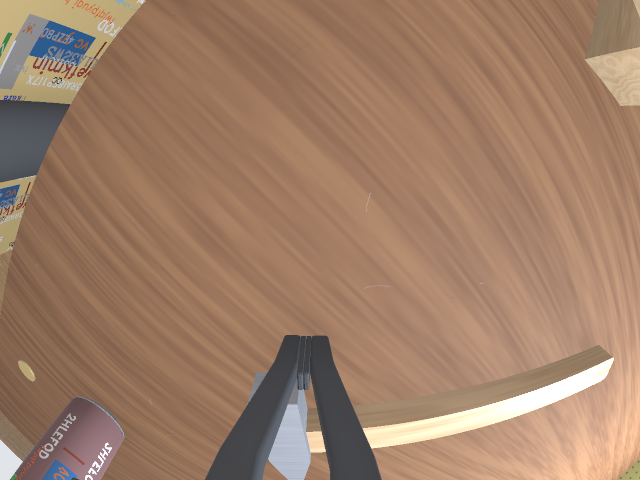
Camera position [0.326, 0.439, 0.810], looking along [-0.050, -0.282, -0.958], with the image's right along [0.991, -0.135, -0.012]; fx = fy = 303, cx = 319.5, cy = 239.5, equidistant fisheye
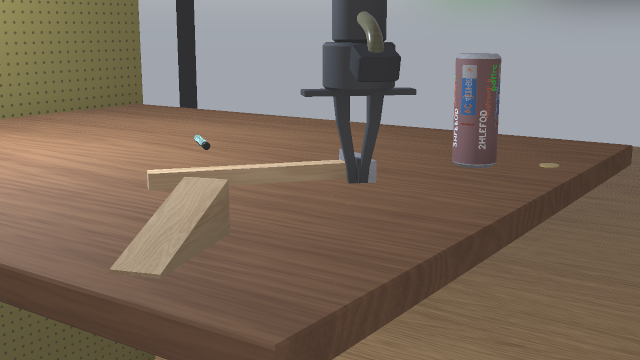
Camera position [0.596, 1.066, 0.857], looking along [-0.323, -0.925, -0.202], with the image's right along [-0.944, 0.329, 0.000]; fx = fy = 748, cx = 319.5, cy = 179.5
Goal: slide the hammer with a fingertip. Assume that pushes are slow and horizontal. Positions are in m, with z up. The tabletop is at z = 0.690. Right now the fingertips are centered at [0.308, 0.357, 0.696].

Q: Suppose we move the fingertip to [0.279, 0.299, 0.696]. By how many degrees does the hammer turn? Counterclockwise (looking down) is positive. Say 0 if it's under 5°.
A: 26
